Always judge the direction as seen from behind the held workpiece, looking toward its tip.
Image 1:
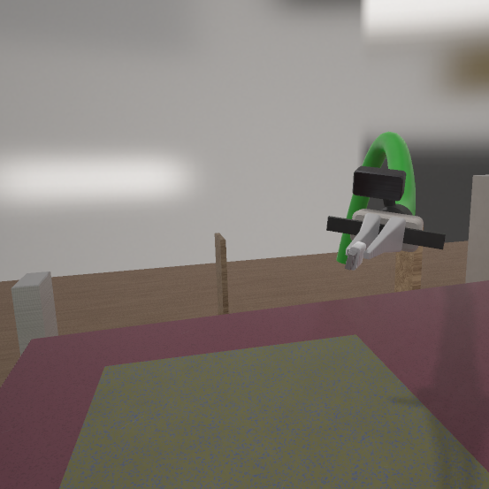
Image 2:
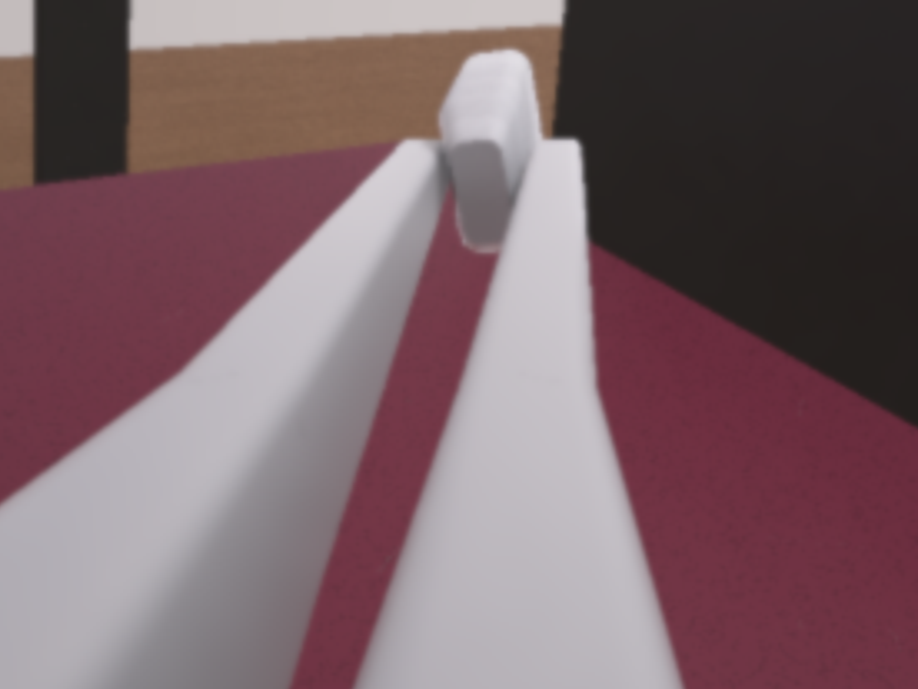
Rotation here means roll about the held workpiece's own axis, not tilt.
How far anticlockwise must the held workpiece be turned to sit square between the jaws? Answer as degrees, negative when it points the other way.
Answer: -7.8
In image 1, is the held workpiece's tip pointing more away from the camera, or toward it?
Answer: toward
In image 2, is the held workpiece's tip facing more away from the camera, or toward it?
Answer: away
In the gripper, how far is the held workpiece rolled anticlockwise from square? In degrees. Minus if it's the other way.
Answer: 7.8
